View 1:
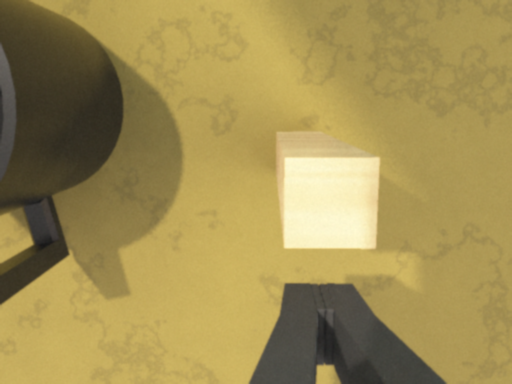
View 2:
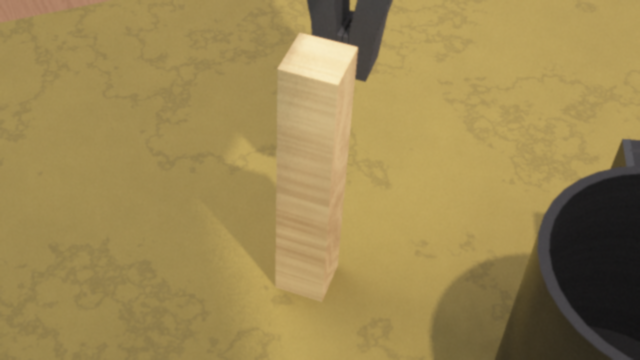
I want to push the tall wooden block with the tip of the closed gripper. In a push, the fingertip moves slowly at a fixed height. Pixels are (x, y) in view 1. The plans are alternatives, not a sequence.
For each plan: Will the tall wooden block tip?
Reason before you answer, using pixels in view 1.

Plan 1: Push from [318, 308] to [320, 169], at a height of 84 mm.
Center of mass: [308, 169]
The push is 84 mm up, and the edge of the base is 10 mm past the center of mass.
Tipping takes table friction over about 0.1, and most tables have more.
Answer: Yes.

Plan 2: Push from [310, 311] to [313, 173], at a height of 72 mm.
Center of mass: [308, 169]
The push is 72 mm up, and the edge of the base is 10 mm past the center of mass.
Tipping takes table friction over about 0.1, and most tables have more.
Answer: Yes.
